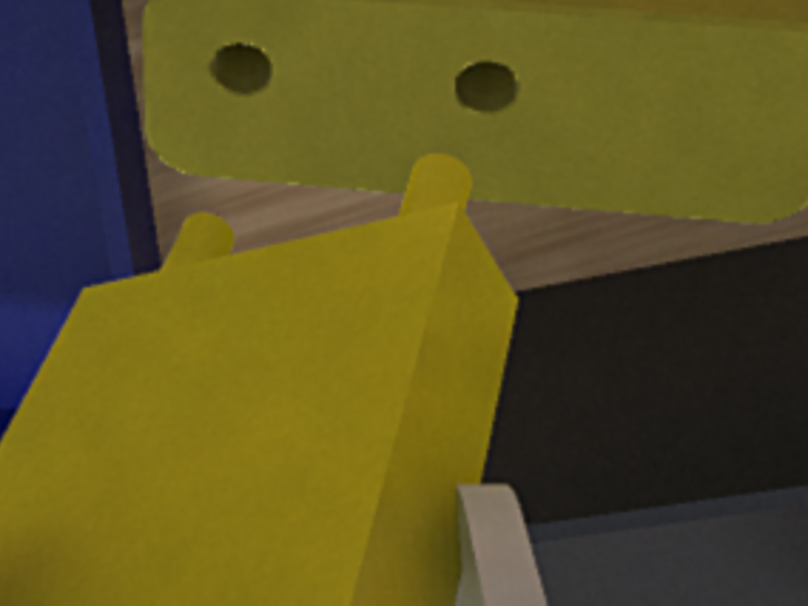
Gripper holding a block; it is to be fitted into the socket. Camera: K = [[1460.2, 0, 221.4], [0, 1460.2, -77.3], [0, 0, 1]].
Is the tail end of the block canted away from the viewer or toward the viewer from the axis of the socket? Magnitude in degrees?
4 degrees away

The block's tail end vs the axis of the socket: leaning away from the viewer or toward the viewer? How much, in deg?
4 degrees away

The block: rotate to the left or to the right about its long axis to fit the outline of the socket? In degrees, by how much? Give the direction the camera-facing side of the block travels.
31 degrees right

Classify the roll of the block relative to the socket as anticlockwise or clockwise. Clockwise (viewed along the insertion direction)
Anticlockwise

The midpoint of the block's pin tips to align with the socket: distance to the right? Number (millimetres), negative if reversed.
2.3

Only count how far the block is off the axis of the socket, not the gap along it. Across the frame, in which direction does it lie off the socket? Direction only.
left

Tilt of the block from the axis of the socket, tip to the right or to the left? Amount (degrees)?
10 degrees right

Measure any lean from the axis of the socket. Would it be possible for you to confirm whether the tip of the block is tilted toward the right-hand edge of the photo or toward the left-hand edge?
It is tilted toward the right-hand edge.

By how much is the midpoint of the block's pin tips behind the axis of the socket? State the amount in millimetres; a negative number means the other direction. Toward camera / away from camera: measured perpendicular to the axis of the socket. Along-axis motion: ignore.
0.2

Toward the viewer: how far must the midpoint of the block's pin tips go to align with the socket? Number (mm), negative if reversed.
0.2

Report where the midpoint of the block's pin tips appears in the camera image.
(322, 201)

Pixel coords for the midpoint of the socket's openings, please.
(362, 79)

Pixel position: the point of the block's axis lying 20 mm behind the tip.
(246, 399)

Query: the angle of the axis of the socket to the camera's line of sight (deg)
35

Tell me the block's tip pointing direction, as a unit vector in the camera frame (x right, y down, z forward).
[0.31, -0.51, 0.80]

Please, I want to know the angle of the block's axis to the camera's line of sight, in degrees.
45

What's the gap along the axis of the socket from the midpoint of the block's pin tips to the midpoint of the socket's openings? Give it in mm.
16.8 mm

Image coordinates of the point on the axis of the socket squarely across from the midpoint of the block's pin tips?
(352, 202)

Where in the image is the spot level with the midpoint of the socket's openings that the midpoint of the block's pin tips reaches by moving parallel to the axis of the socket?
(336, 78)
